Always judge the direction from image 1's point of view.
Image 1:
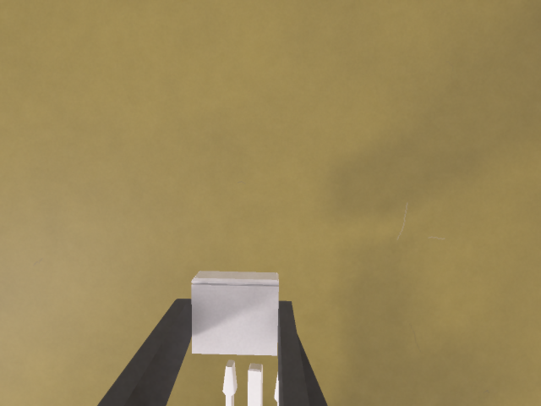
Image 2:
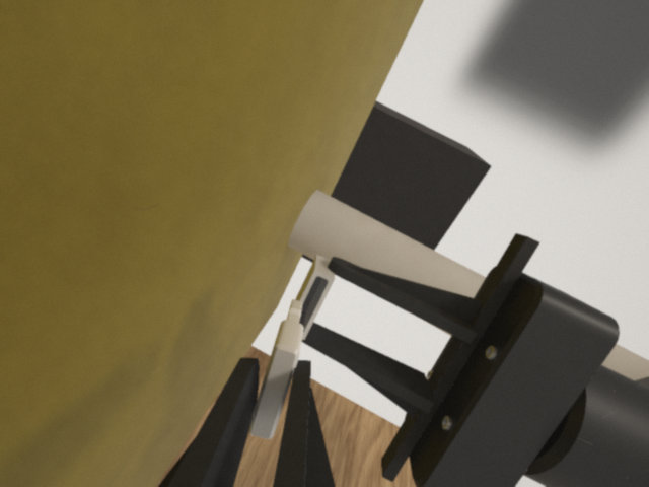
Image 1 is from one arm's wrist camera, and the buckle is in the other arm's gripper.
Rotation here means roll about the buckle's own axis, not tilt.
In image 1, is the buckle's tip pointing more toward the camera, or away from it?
toward
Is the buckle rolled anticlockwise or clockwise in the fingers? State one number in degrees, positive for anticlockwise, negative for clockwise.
15
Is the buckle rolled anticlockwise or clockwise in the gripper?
anticlockwise
